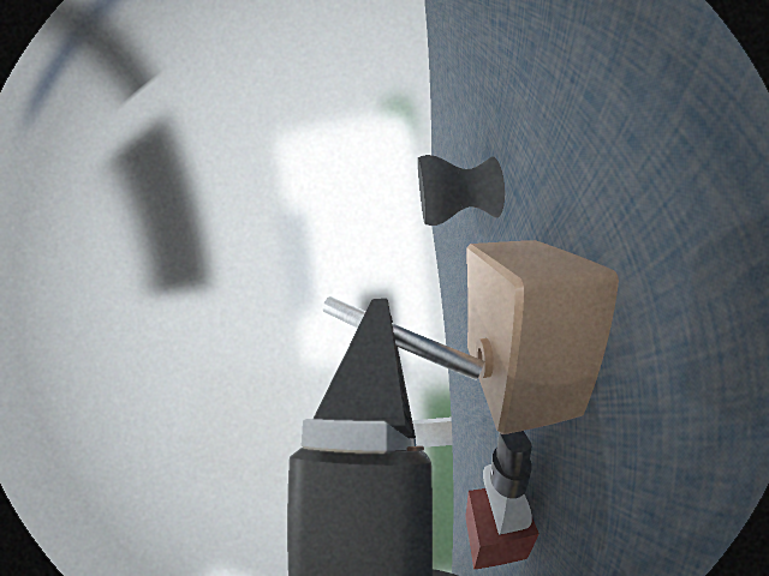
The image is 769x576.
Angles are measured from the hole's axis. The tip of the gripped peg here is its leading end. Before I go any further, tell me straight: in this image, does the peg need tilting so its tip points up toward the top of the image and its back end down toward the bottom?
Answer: Yes
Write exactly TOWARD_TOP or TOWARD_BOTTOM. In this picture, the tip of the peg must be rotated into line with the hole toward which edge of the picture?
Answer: TOWARD_TOP
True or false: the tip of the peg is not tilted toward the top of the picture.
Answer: True
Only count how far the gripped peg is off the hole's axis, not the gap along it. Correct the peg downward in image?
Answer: No
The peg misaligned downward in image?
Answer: Yes
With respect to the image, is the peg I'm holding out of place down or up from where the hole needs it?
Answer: down
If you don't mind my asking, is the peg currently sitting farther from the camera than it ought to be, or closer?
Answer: closer
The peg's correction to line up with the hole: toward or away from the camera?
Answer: Away
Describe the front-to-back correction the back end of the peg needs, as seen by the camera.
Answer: Leaning toward the camera
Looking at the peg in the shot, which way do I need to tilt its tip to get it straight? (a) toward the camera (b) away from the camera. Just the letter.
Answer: b
